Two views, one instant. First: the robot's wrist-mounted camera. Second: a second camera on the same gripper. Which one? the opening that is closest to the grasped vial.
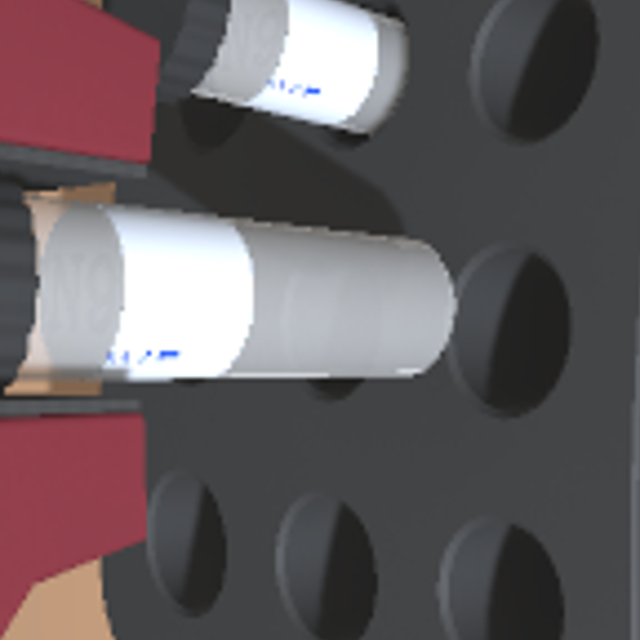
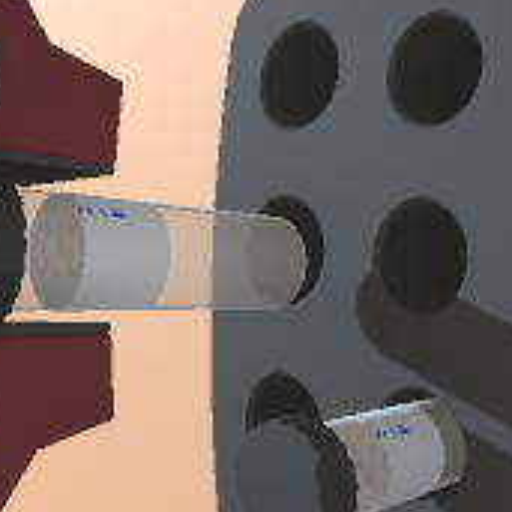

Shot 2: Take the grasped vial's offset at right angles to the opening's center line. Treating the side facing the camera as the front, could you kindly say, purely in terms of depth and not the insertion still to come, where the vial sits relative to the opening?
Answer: In front of it

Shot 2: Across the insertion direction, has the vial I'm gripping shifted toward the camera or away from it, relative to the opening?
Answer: It has shifted toward the camera.

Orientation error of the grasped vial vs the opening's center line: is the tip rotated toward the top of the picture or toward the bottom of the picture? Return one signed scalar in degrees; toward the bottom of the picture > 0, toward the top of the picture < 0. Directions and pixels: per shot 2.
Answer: 1

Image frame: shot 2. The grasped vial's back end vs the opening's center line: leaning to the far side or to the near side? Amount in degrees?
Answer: Far side, 1 degree

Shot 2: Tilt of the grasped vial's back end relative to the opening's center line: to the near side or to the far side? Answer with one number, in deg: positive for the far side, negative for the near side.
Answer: 1

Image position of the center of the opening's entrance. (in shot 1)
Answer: (505, 329)

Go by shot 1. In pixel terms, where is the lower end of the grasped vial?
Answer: (412, 307)

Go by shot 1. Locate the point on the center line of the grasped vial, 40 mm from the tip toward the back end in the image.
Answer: (87, 290)

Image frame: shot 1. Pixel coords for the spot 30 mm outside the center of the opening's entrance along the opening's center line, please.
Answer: (287, 313)

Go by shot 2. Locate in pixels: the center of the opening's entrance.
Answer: (284, 252)

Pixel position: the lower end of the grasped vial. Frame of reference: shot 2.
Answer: (278, 263)

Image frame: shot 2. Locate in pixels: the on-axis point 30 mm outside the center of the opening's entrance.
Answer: (143, 248)

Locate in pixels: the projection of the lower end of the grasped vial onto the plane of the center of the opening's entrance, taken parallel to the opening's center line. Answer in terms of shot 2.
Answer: (311, 263)

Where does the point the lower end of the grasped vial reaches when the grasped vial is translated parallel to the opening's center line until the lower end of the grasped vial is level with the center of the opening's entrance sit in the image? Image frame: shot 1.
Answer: (463, 312)
